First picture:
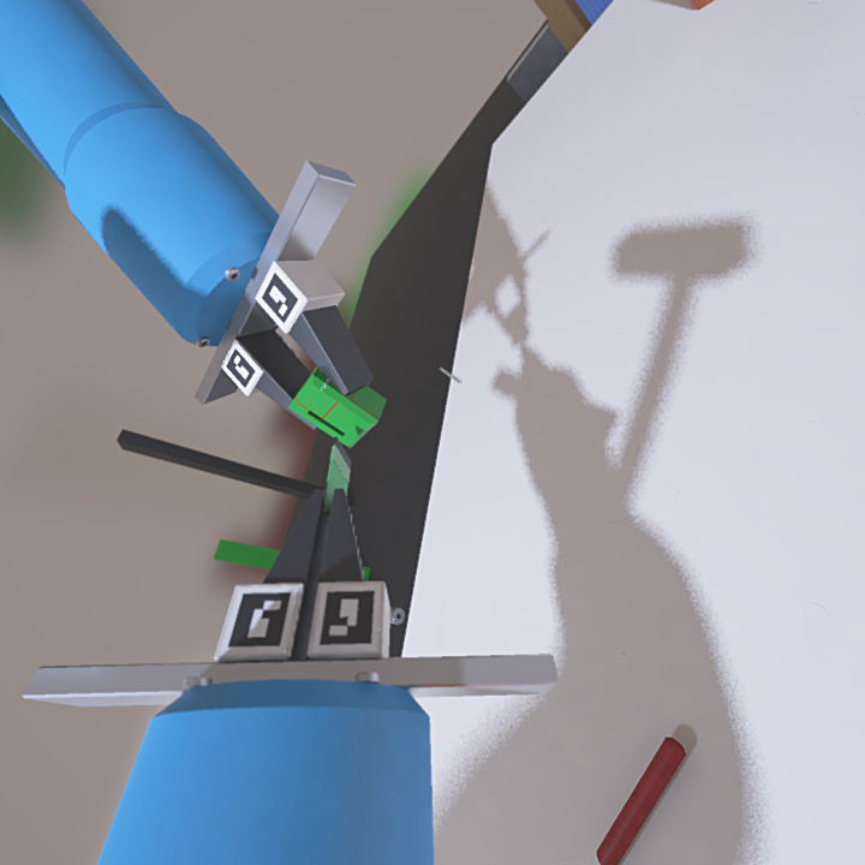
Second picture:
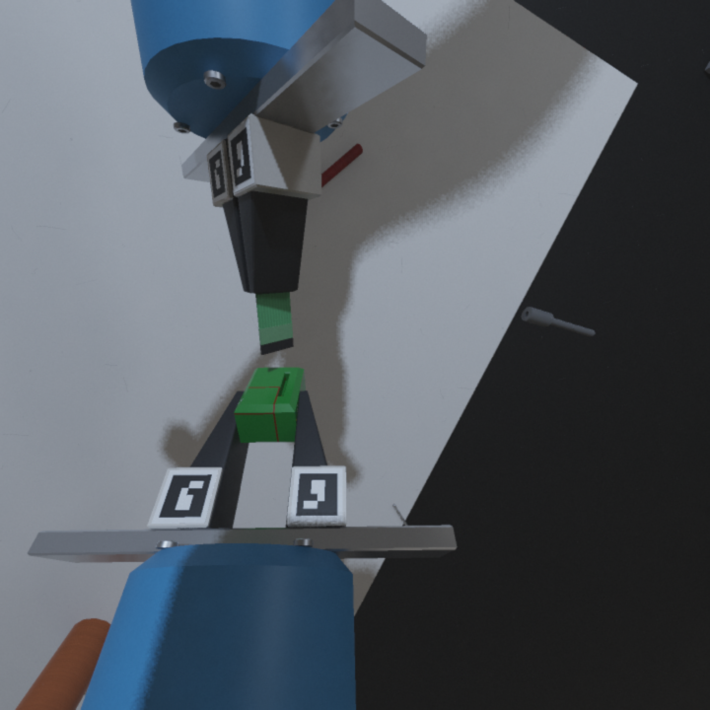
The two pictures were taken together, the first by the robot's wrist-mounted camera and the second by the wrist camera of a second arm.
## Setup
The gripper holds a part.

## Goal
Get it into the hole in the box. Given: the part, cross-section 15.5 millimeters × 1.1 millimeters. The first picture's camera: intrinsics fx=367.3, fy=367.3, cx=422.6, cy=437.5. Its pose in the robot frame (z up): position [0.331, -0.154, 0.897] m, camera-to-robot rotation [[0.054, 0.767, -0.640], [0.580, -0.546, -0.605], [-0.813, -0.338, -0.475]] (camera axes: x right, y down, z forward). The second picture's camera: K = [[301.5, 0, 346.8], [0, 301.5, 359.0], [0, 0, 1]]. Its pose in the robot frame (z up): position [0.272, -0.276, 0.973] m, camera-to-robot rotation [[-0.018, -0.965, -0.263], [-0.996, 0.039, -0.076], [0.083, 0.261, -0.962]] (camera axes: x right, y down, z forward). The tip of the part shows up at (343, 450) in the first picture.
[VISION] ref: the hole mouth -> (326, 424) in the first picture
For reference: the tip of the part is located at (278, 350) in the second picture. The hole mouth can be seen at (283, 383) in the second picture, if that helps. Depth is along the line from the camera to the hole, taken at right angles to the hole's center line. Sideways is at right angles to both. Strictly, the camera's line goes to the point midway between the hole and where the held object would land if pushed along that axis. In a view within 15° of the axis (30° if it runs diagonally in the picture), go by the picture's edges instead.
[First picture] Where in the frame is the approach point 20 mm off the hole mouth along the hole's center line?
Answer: (307, 460)
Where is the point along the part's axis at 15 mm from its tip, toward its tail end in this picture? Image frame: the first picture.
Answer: (338, 483)
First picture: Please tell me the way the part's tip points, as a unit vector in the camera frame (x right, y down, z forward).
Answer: [-0.02, -0.76, 0.65]
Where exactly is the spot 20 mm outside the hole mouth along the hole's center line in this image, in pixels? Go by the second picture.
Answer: (278, 336)
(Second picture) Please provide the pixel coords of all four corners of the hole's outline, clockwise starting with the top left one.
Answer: (284, 372), (289, 372), (282, 395), (277, 395)
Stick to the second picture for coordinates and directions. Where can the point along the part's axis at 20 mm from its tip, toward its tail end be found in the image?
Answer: (273, 299)
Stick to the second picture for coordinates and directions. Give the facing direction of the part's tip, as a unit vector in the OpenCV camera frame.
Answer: [0.01, 0.95, 0.30]
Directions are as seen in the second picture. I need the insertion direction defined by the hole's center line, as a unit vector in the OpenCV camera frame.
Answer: [0.00, 0.88, 0.48]
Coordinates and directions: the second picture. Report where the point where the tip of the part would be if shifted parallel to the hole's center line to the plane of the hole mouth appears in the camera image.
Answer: (280, 371)
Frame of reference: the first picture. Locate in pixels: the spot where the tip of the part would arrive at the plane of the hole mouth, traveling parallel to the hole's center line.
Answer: (350, 433)
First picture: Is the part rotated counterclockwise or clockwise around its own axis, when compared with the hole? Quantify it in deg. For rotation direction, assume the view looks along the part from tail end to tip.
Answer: clockwise, 40°
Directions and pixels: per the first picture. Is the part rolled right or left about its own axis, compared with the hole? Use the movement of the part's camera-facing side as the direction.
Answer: right
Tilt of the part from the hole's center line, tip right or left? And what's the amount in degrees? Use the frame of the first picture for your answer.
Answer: left, 12°
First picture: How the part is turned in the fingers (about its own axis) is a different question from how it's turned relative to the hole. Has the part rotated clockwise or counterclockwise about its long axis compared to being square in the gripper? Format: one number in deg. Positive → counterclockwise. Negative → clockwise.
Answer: 11
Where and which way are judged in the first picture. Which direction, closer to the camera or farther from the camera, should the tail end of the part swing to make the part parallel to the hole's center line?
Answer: closer
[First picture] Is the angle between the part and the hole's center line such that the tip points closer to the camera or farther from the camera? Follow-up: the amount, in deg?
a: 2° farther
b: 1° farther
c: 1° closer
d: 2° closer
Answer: d
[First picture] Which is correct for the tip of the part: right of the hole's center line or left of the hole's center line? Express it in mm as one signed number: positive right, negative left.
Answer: 9.8
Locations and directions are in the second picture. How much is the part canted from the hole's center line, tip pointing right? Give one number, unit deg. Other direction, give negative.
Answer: -2
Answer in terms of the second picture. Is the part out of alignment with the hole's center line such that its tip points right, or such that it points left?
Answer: left
